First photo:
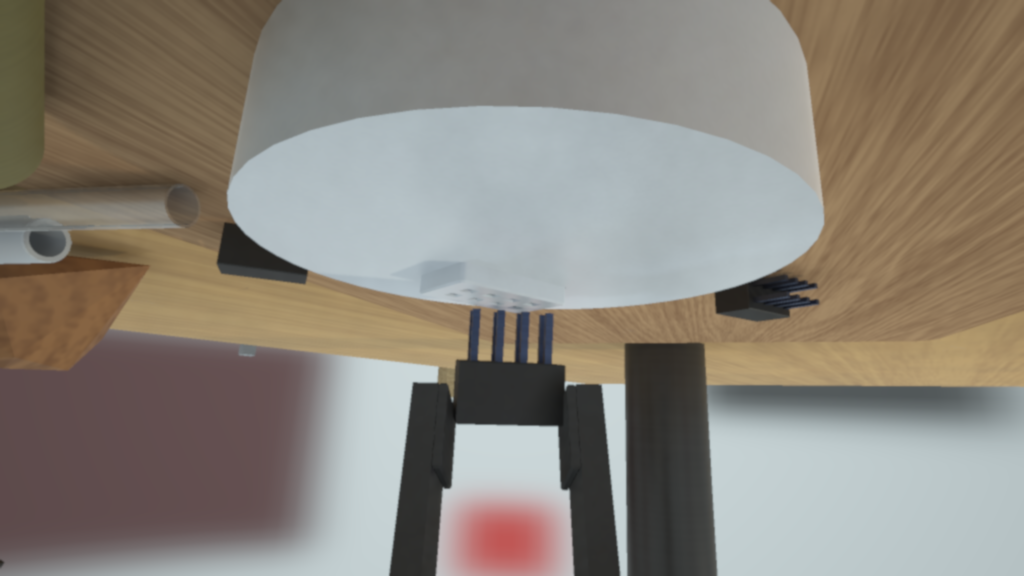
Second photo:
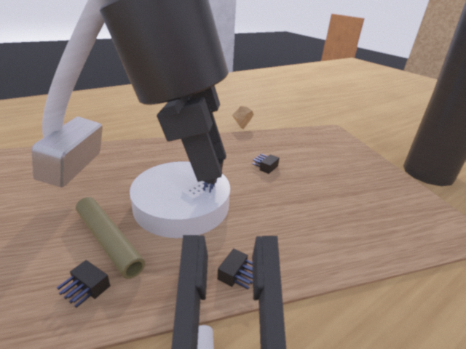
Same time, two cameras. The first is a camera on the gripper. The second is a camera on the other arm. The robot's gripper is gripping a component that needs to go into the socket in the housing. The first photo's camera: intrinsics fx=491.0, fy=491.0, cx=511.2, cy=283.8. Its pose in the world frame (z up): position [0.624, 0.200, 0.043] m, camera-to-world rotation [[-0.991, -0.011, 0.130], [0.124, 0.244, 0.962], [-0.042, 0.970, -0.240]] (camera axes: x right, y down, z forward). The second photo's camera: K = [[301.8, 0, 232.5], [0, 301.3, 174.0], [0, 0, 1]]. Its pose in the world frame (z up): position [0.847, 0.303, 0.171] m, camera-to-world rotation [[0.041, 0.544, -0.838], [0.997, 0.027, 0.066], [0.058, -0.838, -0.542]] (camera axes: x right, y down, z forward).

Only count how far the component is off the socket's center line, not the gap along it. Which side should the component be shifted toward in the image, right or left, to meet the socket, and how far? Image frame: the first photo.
Left, 3.6 mm
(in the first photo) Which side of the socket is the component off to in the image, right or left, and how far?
Right, 3.6 mm
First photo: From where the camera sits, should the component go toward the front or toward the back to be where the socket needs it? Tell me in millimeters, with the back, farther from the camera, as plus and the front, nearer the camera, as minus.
-8.7 mm
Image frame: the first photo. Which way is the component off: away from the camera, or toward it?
away
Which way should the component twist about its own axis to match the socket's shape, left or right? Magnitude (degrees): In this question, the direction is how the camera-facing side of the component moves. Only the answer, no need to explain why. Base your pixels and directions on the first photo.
Right, 29°
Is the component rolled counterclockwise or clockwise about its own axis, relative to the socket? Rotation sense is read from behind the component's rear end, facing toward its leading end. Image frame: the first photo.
Counterclockwise
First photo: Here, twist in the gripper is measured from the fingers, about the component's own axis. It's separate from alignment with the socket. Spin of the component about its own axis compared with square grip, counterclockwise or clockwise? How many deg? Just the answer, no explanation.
Clockwise, 10°
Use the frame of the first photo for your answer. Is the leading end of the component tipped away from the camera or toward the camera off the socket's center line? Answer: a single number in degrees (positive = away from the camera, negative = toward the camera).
-6
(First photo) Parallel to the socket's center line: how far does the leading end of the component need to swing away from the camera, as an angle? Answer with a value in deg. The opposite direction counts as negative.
6
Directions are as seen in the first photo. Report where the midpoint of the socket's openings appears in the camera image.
(493, 299)
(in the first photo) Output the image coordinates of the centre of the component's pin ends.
(511, 312)
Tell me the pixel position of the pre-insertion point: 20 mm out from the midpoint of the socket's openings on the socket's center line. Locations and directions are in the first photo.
(488, 405)
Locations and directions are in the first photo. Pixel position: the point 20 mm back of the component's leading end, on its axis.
(506, 409)
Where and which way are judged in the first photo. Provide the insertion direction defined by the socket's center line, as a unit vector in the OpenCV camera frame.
[0.04, -0.97, 0.24]
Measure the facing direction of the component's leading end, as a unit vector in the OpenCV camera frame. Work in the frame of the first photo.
[0.05, -0.99, 0.14]
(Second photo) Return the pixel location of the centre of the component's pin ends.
(210, 186)
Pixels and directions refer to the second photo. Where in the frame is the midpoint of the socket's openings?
(199, 188)
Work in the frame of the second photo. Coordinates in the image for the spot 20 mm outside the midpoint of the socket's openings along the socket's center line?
(199, 168)
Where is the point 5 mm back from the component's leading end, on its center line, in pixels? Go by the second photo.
(210, 181)
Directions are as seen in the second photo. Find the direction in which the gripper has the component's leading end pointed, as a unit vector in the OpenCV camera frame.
[-0.16, 0.82, 0.55]
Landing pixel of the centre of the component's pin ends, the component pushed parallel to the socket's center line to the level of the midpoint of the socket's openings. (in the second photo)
(210, 187)
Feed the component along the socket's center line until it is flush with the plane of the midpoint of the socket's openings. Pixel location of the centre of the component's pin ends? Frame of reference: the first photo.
(511, 309)
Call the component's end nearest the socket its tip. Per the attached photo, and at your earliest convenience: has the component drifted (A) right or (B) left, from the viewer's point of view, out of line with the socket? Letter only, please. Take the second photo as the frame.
A
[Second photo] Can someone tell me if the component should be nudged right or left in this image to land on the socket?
It should be nudged left.
